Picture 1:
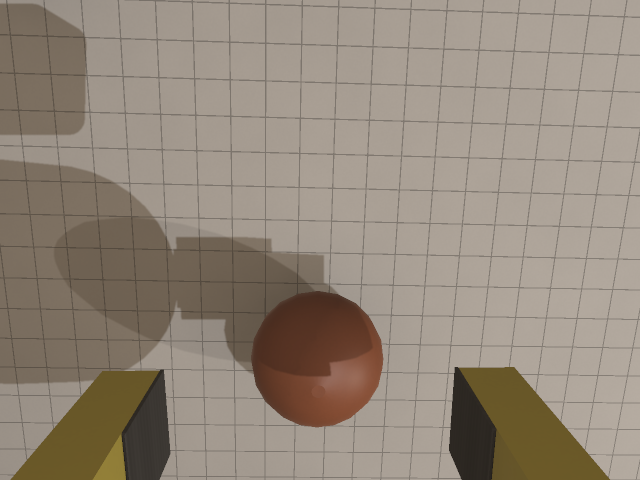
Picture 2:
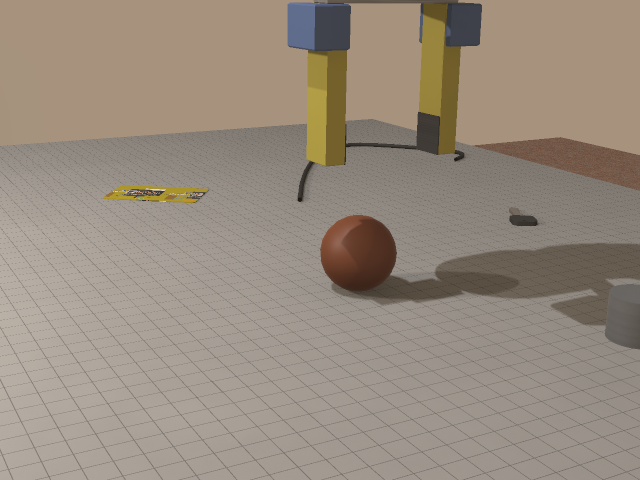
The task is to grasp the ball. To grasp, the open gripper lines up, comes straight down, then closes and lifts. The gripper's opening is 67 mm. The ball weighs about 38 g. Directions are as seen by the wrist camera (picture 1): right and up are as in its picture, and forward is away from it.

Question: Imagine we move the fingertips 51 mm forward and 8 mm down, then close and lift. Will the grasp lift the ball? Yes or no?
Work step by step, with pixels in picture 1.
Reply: Open fingertips: [216, 381] and [412, 379]
Their height above the table: 44 mm
Way in: clear.
The fingers overlap it by 6 mm from their tips.
They meet a corner or a slope.
That's too steep for friction to hold.
Answer: No
